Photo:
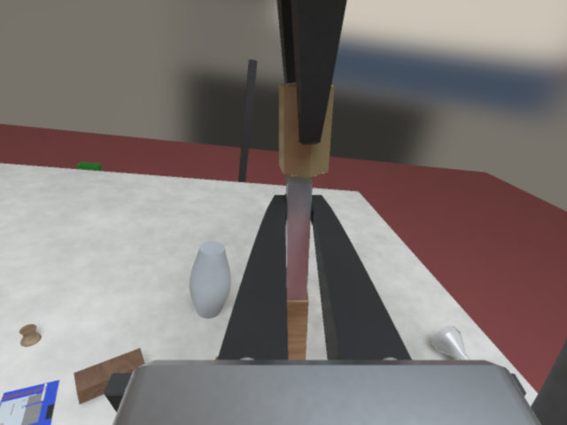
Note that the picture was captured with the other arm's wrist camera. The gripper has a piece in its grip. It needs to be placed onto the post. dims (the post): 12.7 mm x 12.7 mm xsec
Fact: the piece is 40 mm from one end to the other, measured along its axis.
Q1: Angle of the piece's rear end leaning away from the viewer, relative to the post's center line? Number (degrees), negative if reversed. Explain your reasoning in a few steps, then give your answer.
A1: Leading end at (303, 169)
10 mm back along its center line: (303, 149)
If it were straight, that would be at (303, 149)
The difference has a component of 0.0 px away from the viewer
At about 0.57 px/mm, that's 0.0 / 0.57 = 0.0 mm
Its rear end leans asin(0.0 / 10) = 0° that way
Answer: 0
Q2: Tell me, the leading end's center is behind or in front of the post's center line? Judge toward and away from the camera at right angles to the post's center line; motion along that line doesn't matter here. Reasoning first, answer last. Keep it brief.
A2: Leading end at (303, 169), post at (298, 179)
Gap along the axis ≈ 4.5 mm
Pushed straight on, it lands at (302, 177)
Its miss has a component of 2.3 px away from the viewer
Scale that way ≈ 0.71 px/mm
Offset = 2.3 / 0.71 = 3.2 mm
Answer: Behind
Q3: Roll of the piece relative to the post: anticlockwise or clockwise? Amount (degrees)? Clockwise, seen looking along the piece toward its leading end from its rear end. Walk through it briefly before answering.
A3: Across its leading end, its midline runs from (280, 166) to (326, 171)
Matched to the post, that would run from (279, 169) to (327, 169)
So it's rolled about 20° clockwise
Answer: Clockwise, 20°
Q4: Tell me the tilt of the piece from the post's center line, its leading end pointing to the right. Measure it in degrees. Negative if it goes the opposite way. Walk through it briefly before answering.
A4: Leading end at (303, 169)
10 mm back along its center line: (303, 149)
If it were straight, that would be at (303, 149)
The difference has a component of 0.0 px to the left
At about 2.04 px/mm, that's 0.0 / 2.04 = 0.0 mm
Its rear end leans asin(0.0 / 10) = 0° that way
Answer: 0
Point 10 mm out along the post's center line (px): (299, 160)
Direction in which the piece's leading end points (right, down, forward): [0.00, 0.89, 0.45]
